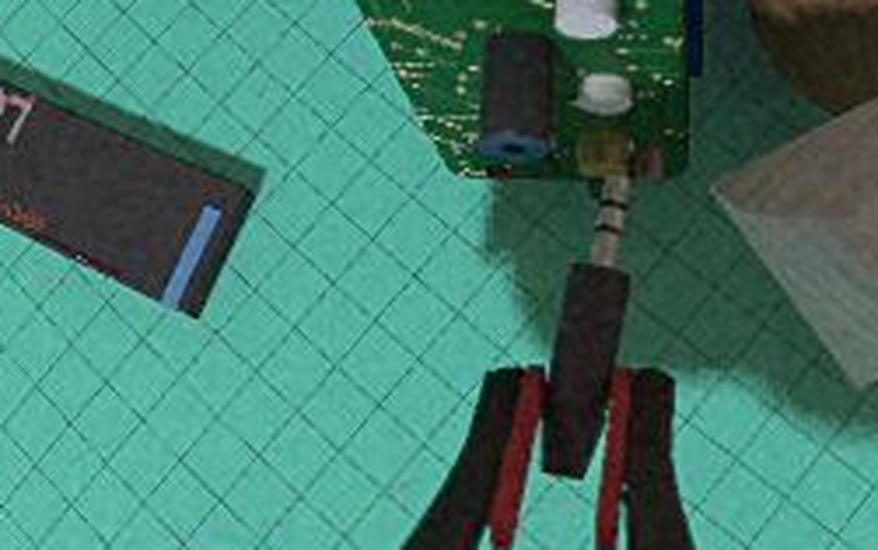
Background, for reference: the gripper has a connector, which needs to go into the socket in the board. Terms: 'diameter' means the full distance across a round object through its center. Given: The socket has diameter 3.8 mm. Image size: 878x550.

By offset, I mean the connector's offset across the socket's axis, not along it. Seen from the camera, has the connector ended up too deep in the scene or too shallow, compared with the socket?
Too deep
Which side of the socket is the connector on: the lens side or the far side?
the far side
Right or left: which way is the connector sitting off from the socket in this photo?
right
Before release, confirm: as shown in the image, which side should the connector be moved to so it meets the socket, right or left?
Left
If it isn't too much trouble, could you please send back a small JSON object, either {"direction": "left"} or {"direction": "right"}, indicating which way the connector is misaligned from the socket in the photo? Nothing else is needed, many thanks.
{"direction": "right"}
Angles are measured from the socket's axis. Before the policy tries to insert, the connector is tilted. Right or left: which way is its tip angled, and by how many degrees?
Right, 9.0 degrees
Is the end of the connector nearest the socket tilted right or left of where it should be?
right
